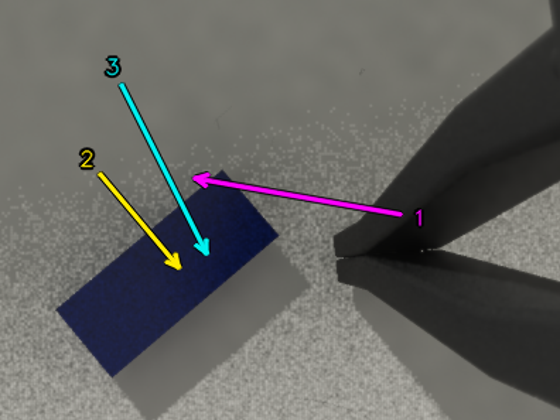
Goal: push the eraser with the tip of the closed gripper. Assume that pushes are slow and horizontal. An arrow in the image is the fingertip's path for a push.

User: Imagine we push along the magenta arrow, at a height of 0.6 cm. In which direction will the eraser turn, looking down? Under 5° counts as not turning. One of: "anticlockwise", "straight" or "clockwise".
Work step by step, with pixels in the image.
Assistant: The push goes from (400, 214) to (195, 178).
In the image, it goes mostly left.
The center of mass is at (166, 273).
The push's line passes above the center of mass.
Pushing left, above the center of mass, turns it counterclockwise.
Answer: anticlockwise
